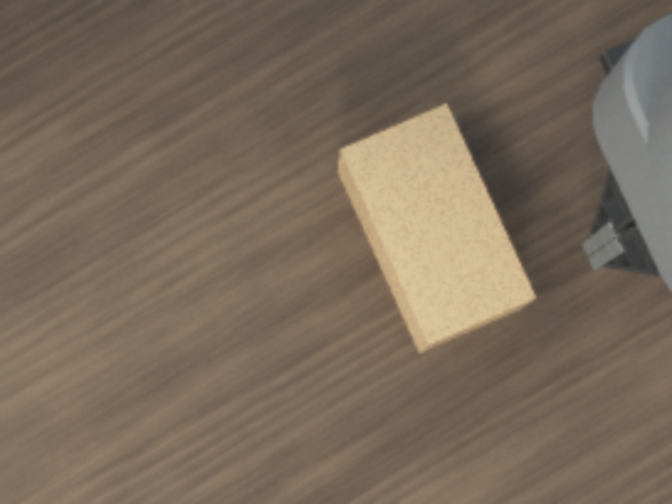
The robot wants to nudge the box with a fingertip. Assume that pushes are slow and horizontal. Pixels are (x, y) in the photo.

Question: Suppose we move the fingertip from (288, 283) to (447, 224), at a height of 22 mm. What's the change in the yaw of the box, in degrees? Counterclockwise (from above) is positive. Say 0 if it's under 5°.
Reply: 0
